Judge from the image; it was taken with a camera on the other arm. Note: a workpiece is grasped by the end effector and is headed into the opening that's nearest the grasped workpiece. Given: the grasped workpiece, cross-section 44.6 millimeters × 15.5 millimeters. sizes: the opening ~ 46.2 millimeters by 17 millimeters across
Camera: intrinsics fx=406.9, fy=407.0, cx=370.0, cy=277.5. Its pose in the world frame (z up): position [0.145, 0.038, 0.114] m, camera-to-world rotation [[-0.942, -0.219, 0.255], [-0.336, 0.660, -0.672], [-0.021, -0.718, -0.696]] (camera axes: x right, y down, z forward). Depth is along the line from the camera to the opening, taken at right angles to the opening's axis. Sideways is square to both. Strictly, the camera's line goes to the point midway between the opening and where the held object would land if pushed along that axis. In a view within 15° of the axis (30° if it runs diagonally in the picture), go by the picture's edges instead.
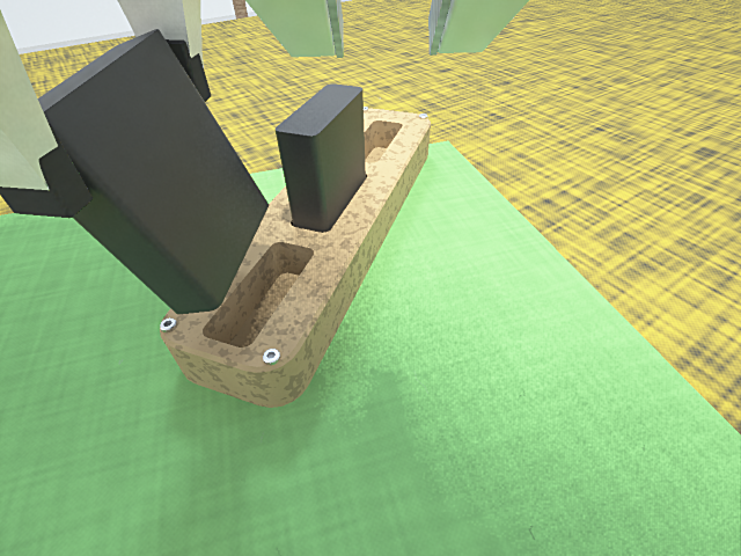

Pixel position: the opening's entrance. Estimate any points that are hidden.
(263, 287)

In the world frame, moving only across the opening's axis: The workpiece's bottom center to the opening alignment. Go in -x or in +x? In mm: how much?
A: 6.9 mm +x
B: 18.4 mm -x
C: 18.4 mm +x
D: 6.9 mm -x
D

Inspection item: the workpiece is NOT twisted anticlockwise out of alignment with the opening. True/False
False

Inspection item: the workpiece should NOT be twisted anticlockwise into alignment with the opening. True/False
True

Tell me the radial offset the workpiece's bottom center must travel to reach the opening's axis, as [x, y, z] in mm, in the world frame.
[-6.9, -3.3, 0.0]

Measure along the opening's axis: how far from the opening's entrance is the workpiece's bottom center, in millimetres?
15.8 mm

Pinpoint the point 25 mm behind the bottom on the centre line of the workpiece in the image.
(171, 184)

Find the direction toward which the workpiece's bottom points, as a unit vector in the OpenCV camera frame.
[0.32, 0.66, 0.68]

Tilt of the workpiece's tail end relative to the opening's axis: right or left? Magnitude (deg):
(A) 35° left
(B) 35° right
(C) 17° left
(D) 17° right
C

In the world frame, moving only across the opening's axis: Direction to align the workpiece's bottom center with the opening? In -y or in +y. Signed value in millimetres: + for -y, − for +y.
3.3

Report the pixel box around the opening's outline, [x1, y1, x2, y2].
[197, 240, 317, 350]

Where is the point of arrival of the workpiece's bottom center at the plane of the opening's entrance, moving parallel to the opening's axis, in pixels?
(239, 290)

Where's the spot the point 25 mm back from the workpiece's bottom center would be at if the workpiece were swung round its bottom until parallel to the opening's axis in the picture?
(200, 178)

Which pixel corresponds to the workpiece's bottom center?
(226, 253)

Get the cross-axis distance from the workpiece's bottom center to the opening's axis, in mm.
7.6
